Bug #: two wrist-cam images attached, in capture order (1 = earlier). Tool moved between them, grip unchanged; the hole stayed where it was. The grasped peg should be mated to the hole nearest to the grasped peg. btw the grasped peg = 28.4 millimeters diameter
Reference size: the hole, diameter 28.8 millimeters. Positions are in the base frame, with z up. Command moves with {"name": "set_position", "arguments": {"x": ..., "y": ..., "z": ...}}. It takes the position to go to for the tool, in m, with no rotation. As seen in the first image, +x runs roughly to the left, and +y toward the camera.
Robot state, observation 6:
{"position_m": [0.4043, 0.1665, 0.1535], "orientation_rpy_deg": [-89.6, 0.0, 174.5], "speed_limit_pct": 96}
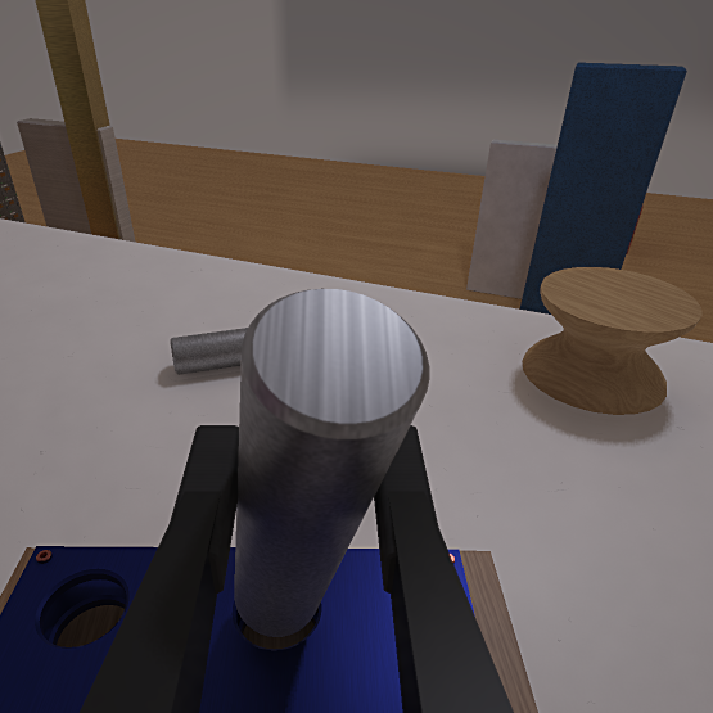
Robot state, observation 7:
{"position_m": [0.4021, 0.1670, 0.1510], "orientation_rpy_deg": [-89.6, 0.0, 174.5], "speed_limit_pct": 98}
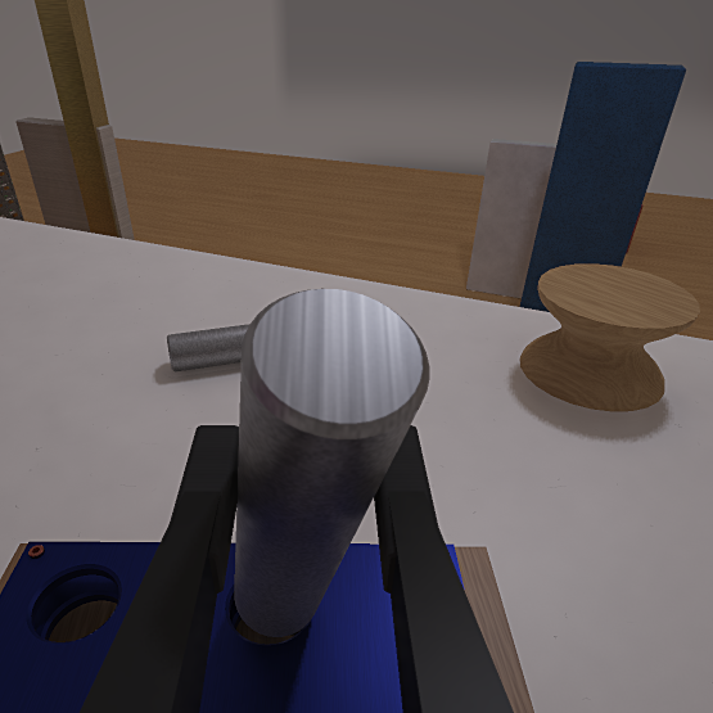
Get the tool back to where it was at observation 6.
{"name": "set_position", "arguments": {"x": 0.4043, "y": 0.1665, "z": 0.1535}}
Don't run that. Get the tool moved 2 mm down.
{"name": "set_position", "arguments": {"x": 0.4021, "y": 0.1670, "z": 0.1490}}
